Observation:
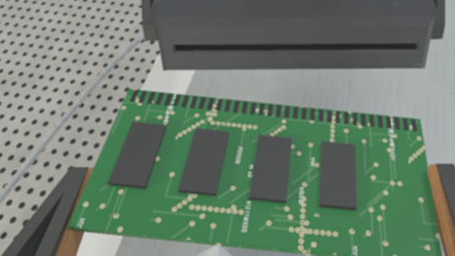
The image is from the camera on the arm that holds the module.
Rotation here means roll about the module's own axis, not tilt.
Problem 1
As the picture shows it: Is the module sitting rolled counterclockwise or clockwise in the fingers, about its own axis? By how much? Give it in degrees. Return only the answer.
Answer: Clockwise, 3°

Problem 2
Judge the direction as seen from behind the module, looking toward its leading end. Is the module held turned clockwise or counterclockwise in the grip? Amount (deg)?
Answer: Clockwise, 3°
